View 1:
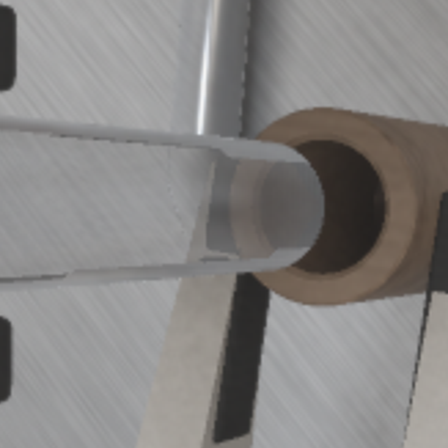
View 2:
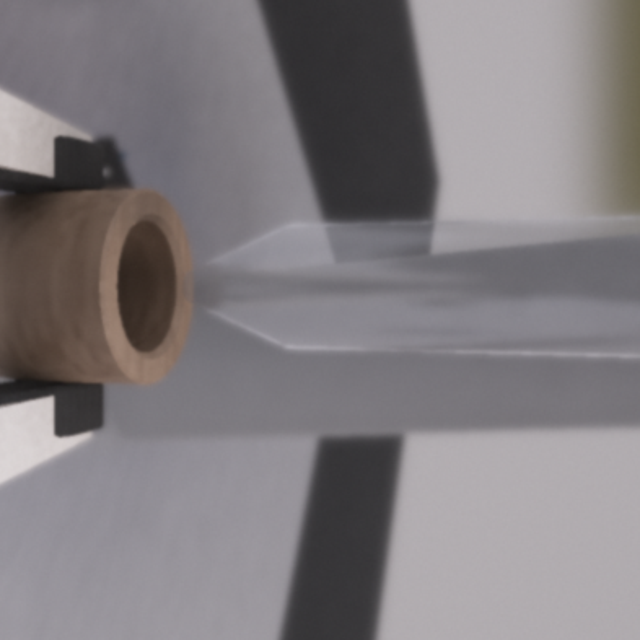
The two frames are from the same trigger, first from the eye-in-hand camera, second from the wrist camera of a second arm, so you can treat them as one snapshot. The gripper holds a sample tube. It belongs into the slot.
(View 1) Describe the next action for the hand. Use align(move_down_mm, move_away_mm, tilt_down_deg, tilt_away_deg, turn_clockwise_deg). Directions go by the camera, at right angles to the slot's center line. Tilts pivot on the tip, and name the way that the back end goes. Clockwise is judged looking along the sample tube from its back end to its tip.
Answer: align(0.0, 0.0, 0, 0, 0)
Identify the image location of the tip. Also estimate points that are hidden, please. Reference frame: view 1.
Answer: (304, 206)
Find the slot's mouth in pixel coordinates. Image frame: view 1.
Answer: (319, 206)
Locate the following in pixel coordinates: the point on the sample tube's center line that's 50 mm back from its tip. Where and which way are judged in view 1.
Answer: (86, 204)
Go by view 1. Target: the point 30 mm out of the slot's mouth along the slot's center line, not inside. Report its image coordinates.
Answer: (208, 205)
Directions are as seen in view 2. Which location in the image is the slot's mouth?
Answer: (153, 286)
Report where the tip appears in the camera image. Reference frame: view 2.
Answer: (189, 286)
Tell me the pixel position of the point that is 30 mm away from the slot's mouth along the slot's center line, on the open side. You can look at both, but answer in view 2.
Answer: (419, 286)
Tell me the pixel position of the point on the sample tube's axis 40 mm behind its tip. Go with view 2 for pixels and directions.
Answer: (570, 286)
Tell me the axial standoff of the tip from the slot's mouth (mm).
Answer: 4.5 mm
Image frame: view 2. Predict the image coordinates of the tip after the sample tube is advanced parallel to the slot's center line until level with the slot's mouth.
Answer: (153, 286)
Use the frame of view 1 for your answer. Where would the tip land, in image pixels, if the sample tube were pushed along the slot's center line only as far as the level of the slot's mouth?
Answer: (319, 206)
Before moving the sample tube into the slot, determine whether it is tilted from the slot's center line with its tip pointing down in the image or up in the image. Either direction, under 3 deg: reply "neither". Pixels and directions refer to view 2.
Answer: neither
